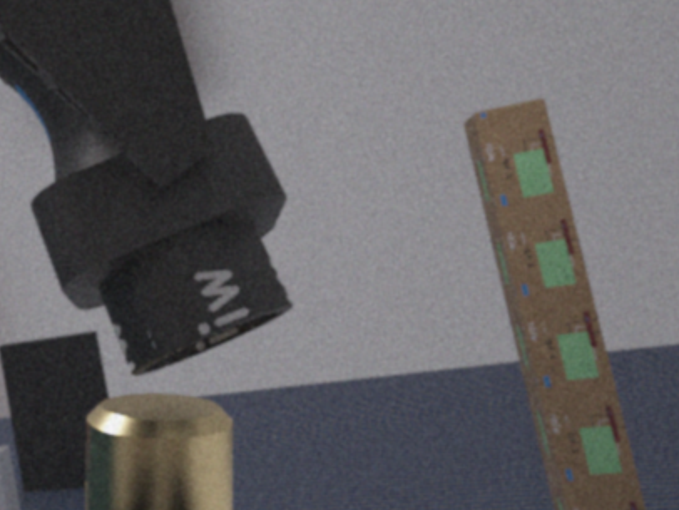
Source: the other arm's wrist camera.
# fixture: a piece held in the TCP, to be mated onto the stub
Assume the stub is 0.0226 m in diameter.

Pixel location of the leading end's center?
[213, 342]
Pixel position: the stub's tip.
[159, 405]
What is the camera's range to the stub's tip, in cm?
12.0 cm
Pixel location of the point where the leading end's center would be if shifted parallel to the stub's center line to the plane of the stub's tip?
[212, 406]
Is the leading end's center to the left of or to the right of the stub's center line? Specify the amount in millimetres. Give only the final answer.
8.2 mm right
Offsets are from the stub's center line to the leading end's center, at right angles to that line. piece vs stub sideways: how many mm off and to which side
8.2 mm, right
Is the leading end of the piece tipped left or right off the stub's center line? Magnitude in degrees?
24° right
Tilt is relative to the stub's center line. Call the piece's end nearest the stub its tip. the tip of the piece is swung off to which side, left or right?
right
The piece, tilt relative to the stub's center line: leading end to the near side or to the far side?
near side
